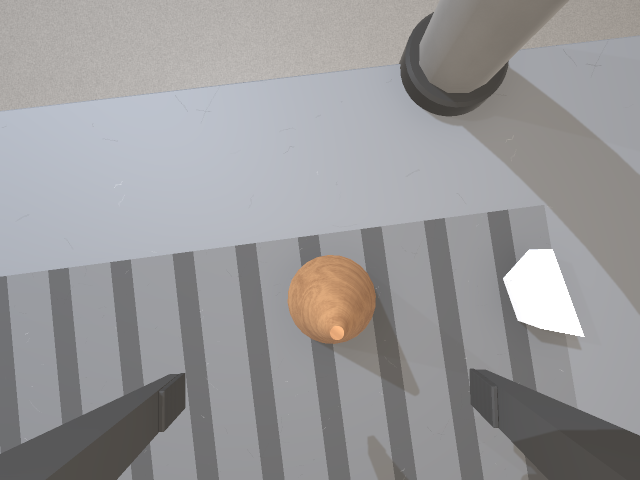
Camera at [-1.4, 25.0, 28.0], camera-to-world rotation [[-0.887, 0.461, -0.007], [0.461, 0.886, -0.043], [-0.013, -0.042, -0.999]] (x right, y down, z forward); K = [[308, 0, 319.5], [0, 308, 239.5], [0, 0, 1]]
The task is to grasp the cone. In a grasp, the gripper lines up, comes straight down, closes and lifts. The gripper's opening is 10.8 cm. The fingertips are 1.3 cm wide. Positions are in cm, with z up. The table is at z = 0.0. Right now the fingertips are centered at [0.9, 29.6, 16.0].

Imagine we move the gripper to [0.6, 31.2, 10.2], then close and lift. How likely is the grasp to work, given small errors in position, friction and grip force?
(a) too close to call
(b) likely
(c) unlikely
c

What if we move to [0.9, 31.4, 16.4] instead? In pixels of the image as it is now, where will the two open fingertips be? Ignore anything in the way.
[201, 437] and [497, 434]

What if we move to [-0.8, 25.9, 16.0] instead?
[180, 281] and [460, 276]

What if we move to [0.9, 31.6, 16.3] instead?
[205, 440] and [498, 436]

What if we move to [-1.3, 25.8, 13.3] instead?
[216, 271] and [444, 267]

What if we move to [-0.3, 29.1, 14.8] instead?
[218, 352] and [475, 348]

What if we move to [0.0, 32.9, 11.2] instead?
[268, 397] and [471, 395]

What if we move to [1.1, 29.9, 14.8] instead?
[198, 384] and [454, 381]
